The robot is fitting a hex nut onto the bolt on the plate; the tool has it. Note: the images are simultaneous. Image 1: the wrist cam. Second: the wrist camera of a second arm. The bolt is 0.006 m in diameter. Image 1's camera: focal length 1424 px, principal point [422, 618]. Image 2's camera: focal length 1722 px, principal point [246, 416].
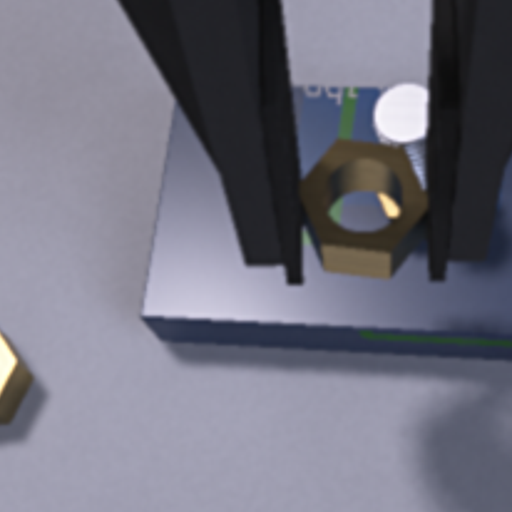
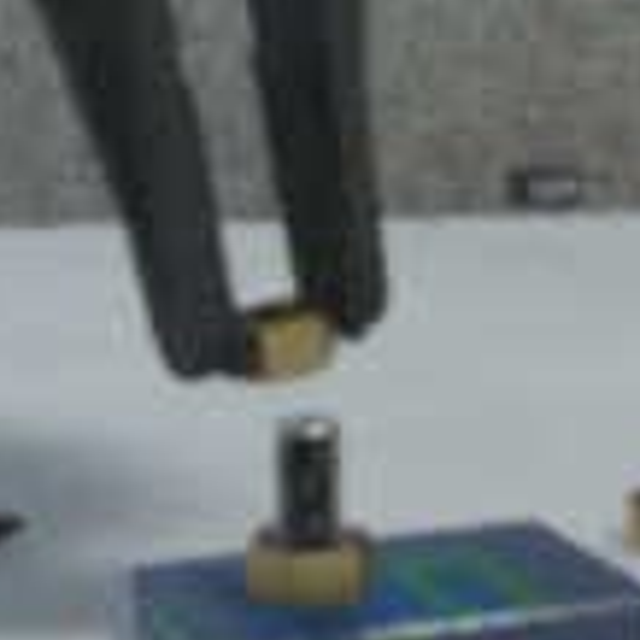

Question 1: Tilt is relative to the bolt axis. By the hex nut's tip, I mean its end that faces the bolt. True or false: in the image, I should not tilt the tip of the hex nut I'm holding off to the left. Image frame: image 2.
False

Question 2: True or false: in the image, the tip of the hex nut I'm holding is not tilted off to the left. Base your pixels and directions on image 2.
True

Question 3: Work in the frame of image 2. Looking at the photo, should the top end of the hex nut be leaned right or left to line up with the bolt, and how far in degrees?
Right, 9°

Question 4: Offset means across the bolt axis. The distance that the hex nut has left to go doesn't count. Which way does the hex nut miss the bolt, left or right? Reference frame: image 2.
left

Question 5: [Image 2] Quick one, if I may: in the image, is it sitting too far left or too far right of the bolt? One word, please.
left

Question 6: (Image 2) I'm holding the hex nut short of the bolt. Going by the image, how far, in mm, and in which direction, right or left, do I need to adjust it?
1.9 mm, right

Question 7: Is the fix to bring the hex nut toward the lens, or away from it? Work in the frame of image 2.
Toward the lens, 11.8 mm.

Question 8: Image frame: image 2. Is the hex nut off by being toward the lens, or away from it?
Away from the lens, 11.8 mm.

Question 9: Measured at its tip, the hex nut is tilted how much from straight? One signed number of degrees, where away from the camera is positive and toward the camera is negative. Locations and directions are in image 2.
+6°

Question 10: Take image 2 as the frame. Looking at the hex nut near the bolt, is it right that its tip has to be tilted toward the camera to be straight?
Yes
